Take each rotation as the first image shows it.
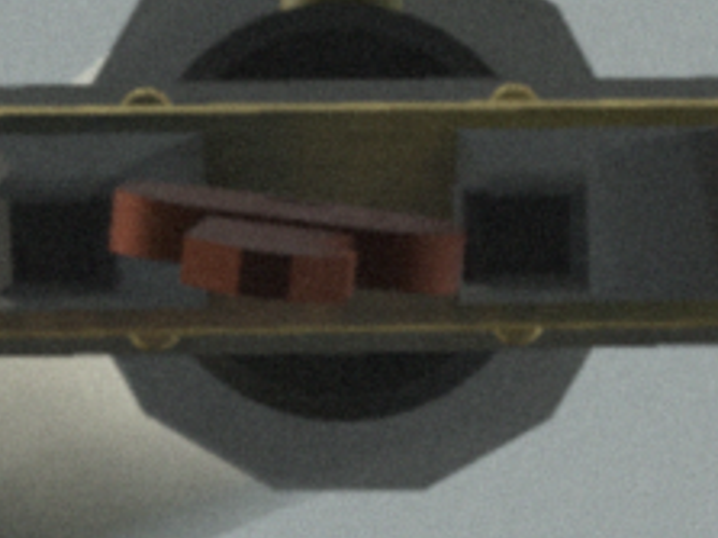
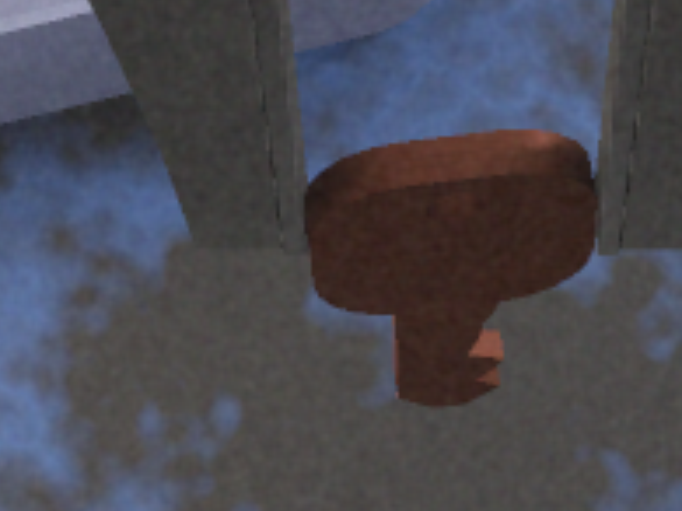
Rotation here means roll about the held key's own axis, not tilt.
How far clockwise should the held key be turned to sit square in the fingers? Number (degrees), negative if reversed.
-8
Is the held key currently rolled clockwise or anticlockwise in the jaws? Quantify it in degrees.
Clockwise, 8 degrees
